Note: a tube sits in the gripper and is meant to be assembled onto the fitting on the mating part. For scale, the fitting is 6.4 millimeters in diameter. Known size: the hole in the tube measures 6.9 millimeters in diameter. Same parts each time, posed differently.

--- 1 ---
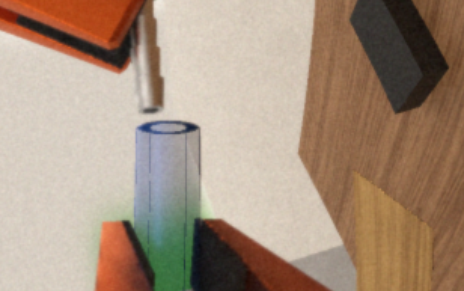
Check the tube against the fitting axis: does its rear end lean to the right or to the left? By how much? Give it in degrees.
6° left
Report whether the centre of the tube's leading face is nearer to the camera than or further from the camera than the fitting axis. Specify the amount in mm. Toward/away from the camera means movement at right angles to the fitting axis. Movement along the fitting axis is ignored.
1 mm nearer
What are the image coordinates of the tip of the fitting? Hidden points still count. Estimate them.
(151, 110)
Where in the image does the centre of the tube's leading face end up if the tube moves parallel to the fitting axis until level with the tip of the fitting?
(165, 106)

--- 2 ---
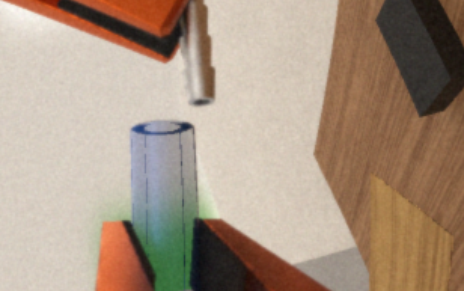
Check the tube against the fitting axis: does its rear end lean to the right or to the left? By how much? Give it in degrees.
1° left
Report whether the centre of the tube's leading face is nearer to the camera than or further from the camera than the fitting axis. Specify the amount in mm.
4 mm further
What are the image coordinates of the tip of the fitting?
(201, 102)
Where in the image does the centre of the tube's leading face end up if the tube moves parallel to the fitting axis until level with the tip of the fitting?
(161, 112)

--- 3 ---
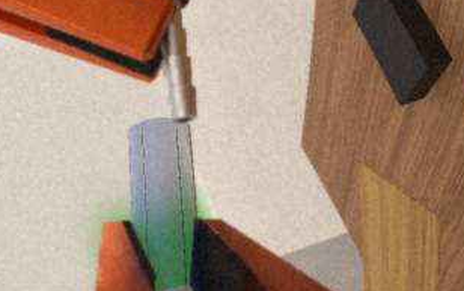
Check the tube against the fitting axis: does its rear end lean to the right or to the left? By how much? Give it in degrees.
3° left
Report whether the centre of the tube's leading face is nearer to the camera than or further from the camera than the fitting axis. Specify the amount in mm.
1 mm nearer
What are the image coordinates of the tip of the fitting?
(184, 119)
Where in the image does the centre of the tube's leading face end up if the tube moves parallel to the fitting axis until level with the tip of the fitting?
(158, 121)

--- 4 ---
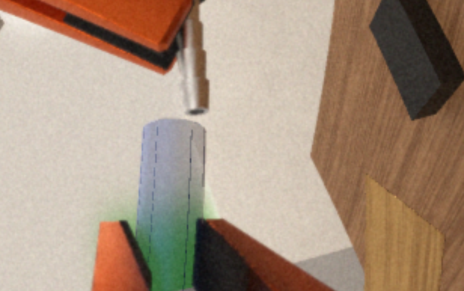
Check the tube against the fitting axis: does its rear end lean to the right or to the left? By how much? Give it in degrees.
6° left
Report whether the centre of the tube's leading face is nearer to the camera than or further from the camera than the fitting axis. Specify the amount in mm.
3 mm nearer
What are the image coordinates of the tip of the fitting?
(196, 111)
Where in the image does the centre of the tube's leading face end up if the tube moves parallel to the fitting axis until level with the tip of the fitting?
(173, 109)

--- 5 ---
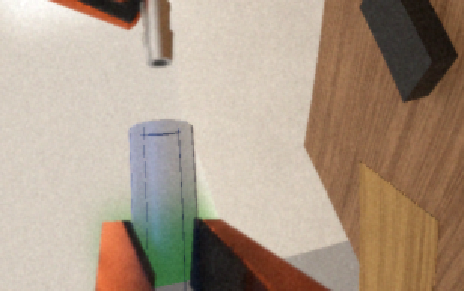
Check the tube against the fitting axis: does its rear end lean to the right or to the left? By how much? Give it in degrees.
0°
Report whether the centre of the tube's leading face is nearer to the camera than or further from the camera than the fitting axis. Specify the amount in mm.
4 mm further
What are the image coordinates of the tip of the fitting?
(159, 63)
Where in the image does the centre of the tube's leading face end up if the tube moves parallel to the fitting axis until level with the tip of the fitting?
(156, 70)

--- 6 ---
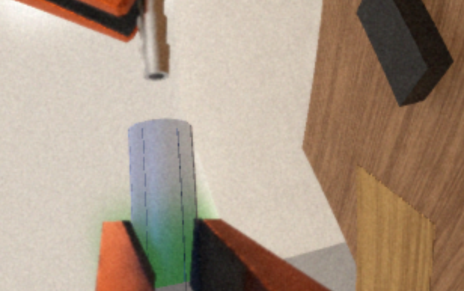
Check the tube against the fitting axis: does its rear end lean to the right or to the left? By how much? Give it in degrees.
0°
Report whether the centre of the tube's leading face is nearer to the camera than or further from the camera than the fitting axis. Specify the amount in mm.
0 mm
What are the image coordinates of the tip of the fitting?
(156, 76)
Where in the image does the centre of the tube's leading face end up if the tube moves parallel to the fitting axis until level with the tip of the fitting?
(156, 76)

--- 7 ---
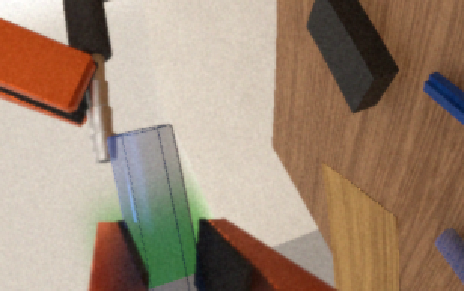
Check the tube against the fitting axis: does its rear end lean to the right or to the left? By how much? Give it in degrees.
3° right
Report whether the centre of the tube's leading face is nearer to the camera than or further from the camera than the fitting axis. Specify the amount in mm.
30 mm nearer
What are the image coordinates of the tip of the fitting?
(106, 160)
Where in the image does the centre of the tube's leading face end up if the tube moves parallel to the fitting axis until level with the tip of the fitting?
(137, 117)
